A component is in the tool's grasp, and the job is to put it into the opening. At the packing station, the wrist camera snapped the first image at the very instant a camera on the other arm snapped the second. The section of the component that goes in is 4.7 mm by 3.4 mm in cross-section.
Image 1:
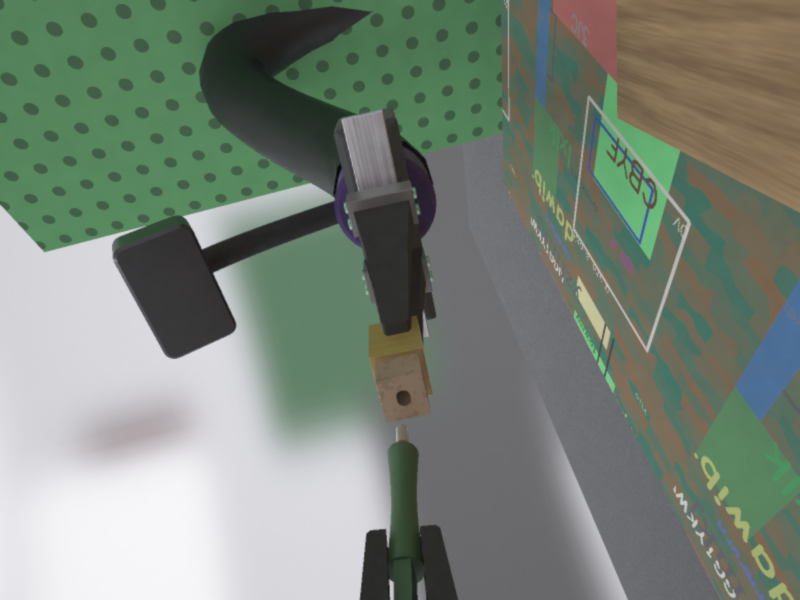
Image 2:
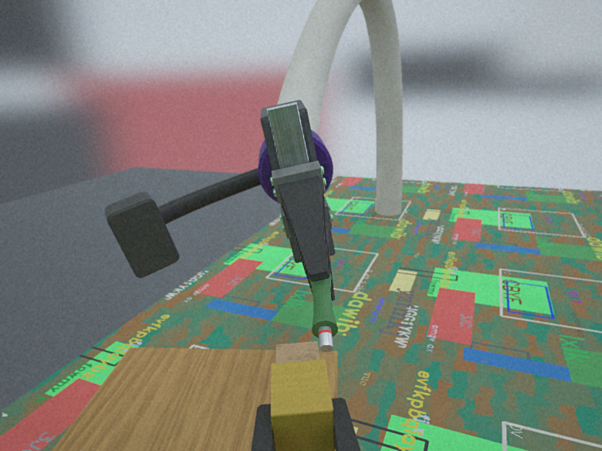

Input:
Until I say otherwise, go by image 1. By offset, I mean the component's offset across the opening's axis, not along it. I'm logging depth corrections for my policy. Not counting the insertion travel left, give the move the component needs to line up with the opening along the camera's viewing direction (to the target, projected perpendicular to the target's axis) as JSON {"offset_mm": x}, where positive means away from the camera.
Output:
{"offset_mm": -10.3}
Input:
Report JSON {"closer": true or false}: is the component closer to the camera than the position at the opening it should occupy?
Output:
{"closer": false}
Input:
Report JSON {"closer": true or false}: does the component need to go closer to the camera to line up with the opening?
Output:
{"closer": true}
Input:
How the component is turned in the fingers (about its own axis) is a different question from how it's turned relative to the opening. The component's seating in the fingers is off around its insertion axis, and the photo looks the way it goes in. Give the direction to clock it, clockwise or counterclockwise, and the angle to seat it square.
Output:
clockwise, 8°
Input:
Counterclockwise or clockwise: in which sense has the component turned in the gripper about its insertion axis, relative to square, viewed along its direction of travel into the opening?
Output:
Counterclockwise
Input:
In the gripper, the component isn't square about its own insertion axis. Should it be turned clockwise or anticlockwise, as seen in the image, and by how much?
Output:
clockwise, 8°
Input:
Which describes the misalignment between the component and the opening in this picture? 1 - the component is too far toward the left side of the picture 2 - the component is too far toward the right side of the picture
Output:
1
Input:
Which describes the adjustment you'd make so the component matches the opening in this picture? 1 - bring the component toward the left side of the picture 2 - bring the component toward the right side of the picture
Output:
2
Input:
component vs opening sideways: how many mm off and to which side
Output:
1.2 mm, left
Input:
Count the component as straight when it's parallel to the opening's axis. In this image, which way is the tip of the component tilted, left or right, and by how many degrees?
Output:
Right, 3 degrees
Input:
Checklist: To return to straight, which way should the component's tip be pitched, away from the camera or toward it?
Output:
The tip should be pitched 3° away from the camera.
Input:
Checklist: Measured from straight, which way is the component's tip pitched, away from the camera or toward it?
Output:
The tip is pitched 3° toward the camera.
